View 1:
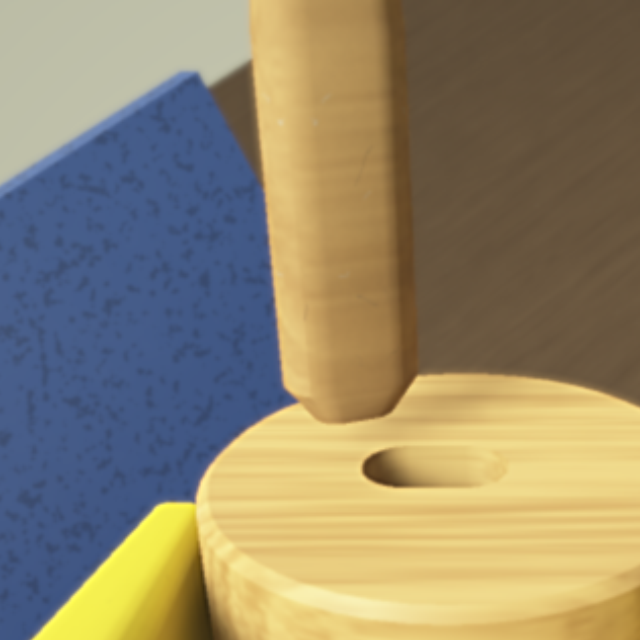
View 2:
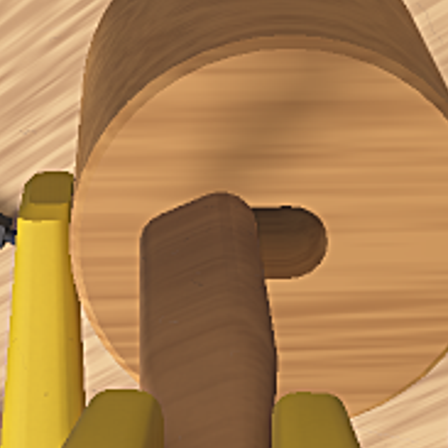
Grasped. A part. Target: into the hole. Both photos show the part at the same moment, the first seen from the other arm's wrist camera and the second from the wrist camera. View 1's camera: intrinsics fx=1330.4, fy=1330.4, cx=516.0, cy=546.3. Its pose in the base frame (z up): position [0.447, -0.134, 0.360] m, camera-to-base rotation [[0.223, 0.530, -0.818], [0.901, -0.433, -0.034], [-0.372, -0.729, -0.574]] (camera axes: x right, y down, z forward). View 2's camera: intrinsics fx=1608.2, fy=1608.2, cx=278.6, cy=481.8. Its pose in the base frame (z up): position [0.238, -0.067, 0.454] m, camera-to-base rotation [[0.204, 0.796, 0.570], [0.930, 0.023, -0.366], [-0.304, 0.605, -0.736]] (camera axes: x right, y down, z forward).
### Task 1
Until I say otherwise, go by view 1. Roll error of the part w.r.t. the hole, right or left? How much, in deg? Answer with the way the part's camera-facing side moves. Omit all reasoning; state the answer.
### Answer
right, 23.5°
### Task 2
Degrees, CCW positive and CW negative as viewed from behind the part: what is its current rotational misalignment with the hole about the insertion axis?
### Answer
23.5°
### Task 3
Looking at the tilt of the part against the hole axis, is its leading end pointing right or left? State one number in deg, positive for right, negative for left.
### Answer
0.0
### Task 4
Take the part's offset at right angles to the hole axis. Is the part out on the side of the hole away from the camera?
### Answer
Yes
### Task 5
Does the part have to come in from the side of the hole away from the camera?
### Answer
Yes
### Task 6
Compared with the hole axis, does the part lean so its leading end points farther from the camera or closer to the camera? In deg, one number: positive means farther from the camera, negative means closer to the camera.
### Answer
0.0
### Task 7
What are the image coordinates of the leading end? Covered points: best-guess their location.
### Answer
(354, 411)
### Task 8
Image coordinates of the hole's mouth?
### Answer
(435, 466)
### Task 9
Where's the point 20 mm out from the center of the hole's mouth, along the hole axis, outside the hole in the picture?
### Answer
(428, 281)
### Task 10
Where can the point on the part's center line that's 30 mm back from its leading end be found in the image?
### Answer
(334, 120)
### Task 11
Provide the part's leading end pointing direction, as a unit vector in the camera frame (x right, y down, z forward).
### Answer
[0.00, 0.86, 0.51]
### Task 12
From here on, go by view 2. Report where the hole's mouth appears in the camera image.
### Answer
(266, 243)
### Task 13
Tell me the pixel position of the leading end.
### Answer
(196, 222)
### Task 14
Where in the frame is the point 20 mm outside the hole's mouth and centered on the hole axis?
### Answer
(278, 314)
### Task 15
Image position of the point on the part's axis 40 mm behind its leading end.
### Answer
(209, 382)
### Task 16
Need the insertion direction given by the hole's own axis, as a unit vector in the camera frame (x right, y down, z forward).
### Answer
[-0.07, -0.53, 0.84]
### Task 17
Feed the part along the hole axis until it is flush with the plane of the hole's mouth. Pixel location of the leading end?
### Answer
(195, 209)
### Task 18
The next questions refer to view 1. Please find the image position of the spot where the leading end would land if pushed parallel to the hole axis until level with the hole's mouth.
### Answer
(356, 446)
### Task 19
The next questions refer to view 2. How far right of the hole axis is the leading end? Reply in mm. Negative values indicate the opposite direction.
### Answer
-8
